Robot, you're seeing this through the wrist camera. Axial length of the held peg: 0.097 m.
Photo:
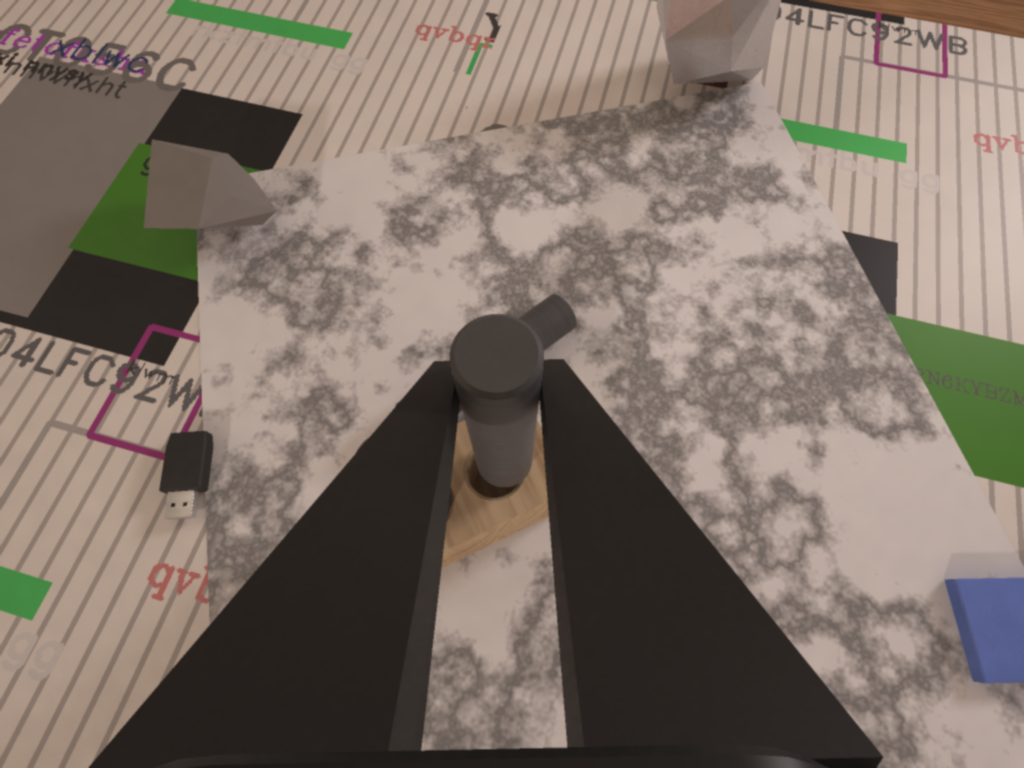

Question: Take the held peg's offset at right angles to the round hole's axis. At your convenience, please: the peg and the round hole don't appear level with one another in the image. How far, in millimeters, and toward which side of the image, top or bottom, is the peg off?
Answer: Toward the top, 2.5 mm
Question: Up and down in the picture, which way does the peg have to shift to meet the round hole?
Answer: Down
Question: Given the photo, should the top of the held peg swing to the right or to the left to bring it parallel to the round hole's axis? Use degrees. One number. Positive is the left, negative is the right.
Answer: 0
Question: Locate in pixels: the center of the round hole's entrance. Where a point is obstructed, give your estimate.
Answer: (494, 469)
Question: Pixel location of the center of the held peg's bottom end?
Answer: (504, 460)
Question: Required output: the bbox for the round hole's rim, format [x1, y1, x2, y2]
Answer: [466, 442, 522, 497]
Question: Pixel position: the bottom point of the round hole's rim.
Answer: (493, 497)
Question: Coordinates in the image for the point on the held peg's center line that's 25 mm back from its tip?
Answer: (503, 442)
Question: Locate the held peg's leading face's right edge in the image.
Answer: (528, 460)
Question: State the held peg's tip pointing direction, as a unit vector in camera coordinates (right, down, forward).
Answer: [0.00, 0.37, 0.93]
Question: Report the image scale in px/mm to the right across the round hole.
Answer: 2.6
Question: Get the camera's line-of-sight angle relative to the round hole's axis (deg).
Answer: 13 degrees
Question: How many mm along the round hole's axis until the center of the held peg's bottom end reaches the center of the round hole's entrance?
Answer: Unclear from nearly end-on: roughly 0 to 8 mm. A look from the side would help.
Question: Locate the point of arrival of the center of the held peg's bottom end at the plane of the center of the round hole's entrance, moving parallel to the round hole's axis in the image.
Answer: (504, 463)
